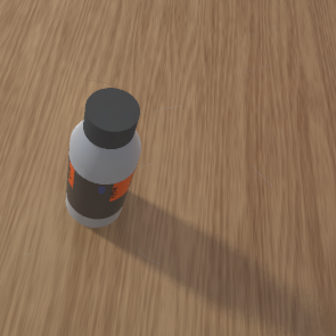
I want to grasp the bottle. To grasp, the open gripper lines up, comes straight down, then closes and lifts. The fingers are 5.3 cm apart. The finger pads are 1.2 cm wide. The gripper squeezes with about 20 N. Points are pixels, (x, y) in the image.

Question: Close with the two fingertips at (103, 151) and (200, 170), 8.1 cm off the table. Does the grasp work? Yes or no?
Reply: No
